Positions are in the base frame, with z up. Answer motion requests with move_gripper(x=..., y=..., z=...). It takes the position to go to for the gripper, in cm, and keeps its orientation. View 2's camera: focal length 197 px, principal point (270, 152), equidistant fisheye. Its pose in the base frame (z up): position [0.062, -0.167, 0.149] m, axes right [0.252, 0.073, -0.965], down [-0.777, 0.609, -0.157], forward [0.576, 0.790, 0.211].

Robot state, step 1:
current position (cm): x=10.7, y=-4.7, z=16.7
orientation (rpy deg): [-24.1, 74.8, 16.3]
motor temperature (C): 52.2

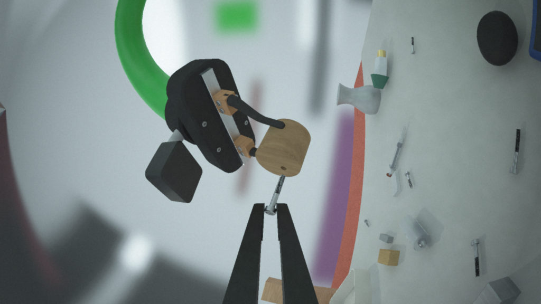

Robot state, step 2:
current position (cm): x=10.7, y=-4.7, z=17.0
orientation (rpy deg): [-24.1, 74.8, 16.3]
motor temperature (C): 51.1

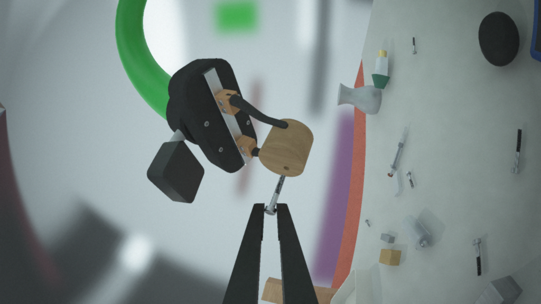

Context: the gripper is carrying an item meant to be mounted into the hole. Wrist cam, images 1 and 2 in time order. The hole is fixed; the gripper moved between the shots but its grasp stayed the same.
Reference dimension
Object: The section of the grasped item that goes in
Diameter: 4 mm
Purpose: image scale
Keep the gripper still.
move_gripper(x=10.7, y=-4.7, z=17.0)
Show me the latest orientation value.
[-24.1, 74.8, 16.3]
